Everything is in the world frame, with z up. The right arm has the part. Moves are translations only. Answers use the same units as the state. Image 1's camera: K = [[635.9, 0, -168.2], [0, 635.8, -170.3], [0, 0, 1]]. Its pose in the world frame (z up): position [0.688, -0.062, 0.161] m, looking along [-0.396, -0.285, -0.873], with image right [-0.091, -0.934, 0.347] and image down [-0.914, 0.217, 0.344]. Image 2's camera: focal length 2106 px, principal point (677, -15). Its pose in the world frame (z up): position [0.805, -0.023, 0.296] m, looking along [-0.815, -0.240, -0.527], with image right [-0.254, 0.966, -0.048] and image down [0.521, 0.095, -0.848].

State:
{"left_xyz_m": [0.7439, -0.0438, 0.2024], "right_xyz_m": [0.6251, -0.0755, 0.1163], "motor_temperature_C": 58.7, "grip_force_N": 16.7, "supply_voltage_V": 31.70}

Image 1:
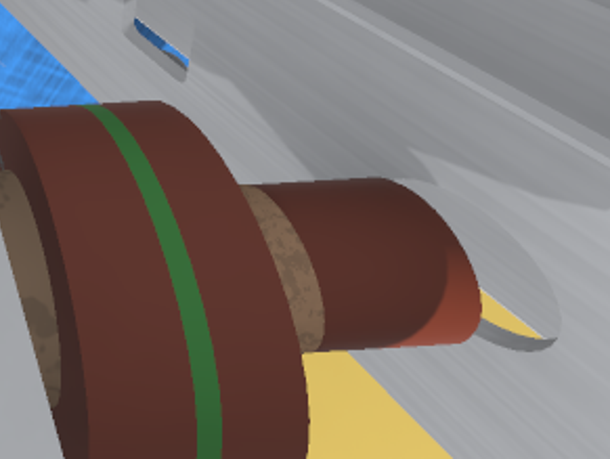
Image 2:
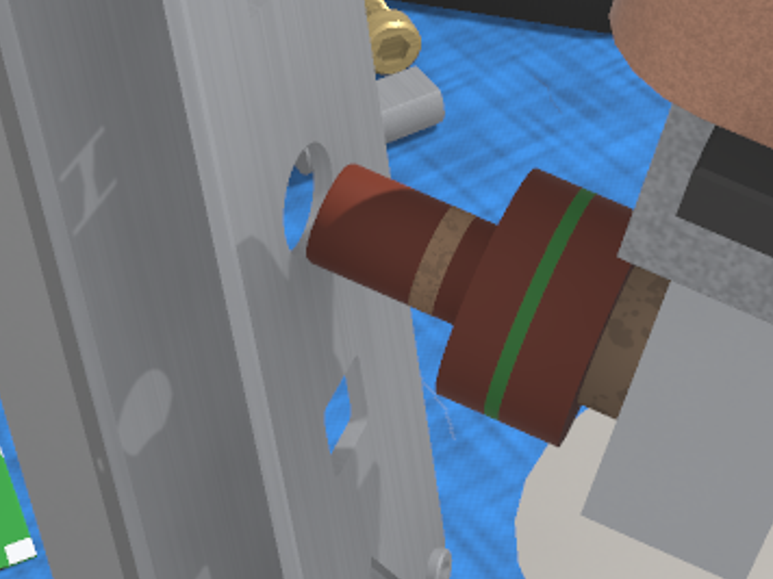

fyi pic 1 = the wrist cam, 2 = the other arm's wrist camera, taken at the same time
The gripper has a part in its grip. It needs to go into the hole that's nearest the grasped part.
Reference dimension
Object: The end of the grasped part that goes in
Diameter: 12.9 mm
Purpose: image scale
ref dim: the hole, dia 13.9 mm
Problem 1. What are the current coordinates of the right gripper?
[0.6251, -0.0755, 0.1163]
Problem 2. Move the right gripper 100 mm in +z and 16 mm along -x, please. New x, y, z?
[0.6091, -0.0755, 0.2163]
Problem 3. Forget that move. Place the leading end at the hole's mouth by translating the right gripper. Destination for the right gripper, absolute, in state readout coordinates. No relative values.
[0.6257, -0.0777, 0.1182]
